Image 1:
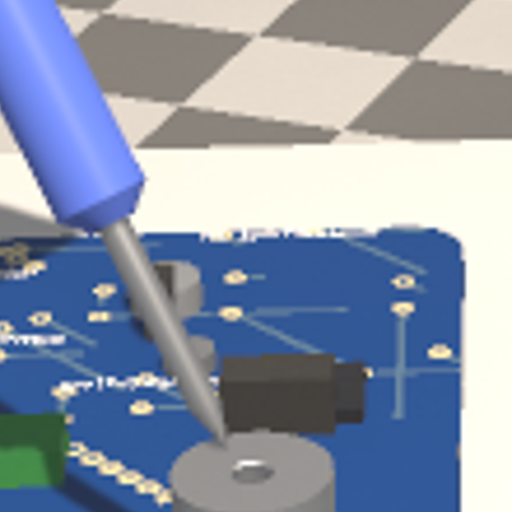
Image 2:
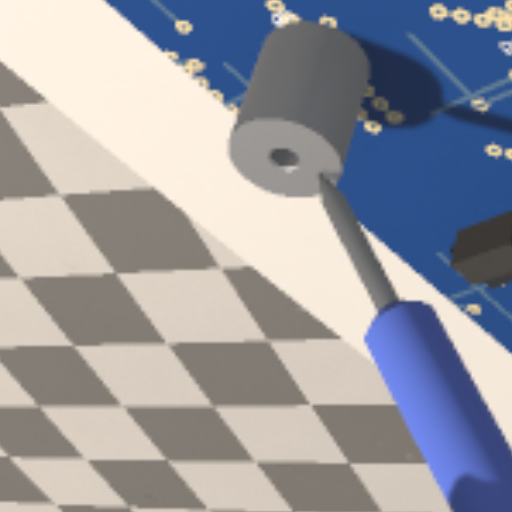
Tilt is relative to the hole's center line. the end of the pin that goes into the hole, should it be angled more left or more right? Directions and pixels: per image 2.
right
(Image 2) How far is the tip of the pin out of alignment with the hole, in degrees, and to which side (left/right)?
34 degrees, left
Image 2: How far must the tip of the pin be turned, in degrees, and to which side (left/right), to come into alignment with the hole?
34 degrees, right
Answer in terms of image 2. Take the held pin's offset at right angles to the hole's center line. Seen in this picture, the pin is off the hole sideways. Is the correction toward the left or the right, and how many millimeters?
Toward the left, 3.7 mm
